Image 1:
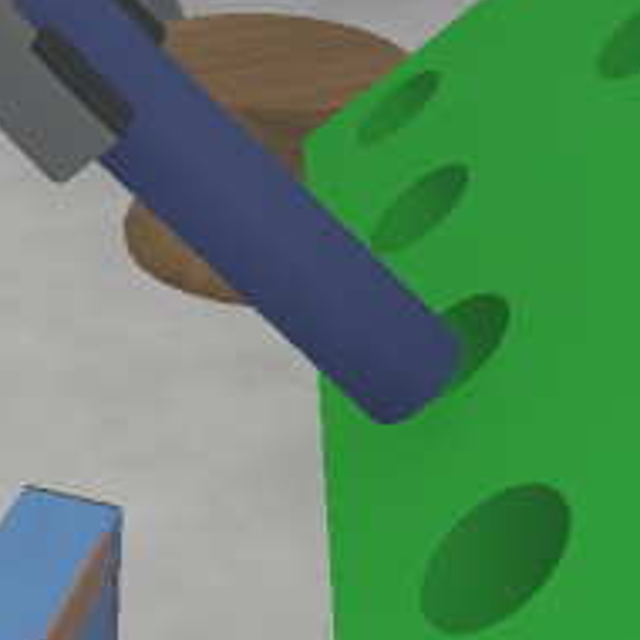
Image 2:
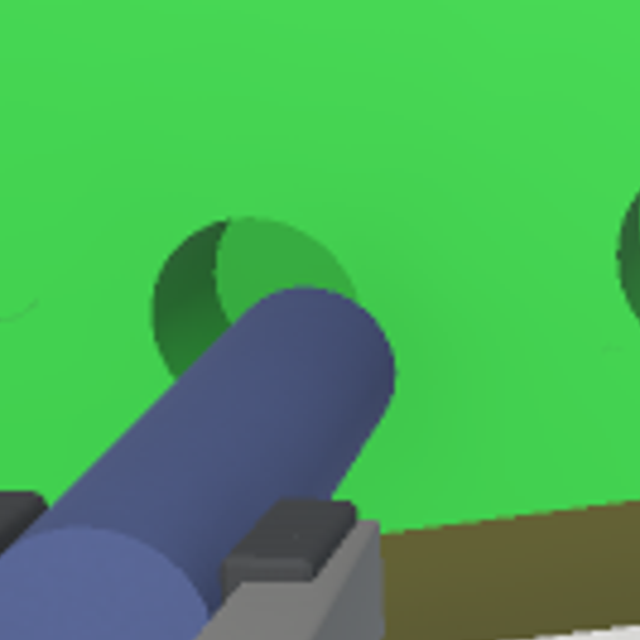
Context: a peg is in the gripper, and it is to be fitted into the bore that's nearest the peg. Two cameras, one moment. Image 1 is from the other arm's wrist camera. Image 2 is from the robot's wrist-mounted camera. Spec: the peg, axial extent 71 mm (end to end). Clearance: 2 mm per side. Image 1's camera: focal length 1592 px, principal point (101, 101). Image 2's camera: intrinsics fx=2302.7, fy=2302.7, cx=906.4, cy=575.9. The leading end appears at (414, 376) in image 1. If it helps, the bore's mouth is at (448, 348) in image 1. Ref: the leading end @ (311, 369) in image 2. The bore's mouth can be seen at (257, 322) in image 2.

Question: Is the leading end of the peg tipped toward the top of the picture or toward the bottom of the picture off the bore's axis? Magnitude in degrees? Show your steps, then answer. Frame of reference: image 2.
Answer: Leading end at (311, 369)
50 mm back along its center line: (175, 539)
If it were straight, that would be at (148, 522)
The difference has a component of 16.7 px toward the bottom of the picture
At about 13.25 px/mm, that's 16.7 / 13.25 = 1.3 mm
Its back end leans asin(1.3 / 50) = 1° that way, so its leading end points toward the top of the picture
Answer: 1° up

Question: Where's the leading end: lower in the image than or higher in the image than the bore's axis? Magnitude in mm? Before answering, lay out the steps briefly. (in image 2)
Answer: Leading end at (311, 369), bore at (257, 322)
Gap along the axis ≈ 2.1 mm
Pushed straight in, it lands at (316, 364)
Its miss has a component of 42.1 px toward the bottom of the picture
Scale that way ≈ 10.52 px/mm
Offset = 42.1 / 10.52 = 4.0 mm
Answer: 4.0 mm lower

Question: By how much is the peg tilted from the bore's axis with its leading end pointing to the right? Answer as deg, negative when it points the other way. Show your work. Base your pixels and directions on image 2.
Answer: Leading end at (311, 369)
50 mm back along its center line: (175, 539)
If it were straight, that would be at (148, 522)
The difference has a component of 24.8 px to the right
At about 13.81 px/mm, that's 24.8 / 13.81 = 1.8 mm
Its back end leans asin(1.8 / 50) = 2° that way, so its leading end points to the left
Answer: -2
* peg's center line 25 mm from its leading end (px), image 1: (283, 251)
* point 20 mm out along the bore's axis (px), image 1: (350, 245)
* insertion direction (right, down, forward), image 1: [0.68, 0.70, 0.20]
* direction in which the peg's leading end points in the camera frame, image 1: [0.71, 0.67, 0.22]
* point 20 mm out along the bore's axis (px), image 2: (196, 370)
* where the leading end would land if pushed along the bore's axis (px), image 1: (424, 387)
